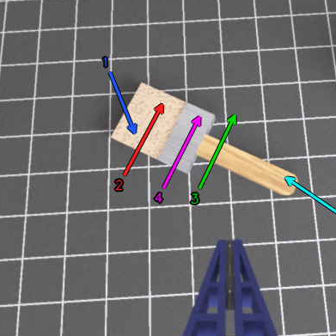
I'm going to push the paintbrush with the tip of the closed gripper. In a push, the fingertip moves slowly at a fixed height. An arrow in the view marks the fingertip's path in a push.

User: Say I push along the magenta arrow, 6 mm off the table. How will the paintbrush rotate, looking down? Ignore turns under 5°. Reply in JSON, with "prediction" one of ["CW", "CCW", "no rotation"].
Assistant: {"prediction": "CW"}
